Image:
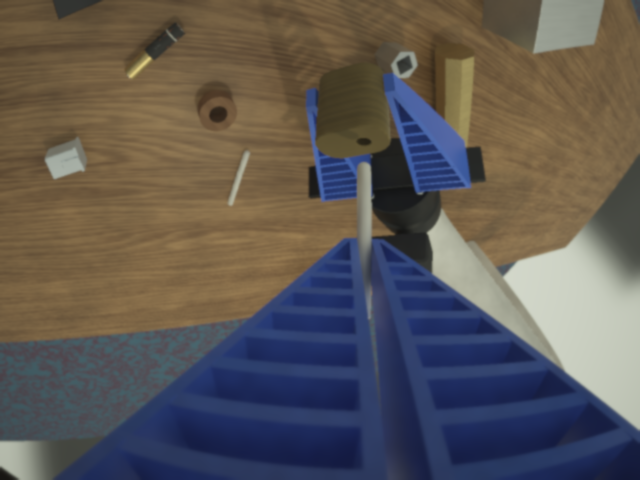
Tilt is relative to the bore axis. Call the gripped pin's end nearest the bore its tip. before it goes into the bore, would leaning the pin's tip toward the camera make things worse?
no
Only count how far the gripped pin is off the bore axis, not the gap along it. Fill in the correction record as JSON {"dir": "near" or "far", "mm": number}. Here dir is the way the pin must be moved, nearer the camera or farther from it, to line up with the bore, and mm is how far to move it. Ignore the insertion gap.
{"dir": "far", "mm": 1.5}
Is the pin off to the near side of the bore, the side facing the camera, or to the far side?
near
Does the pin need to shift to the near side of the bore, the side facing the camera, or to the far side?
far
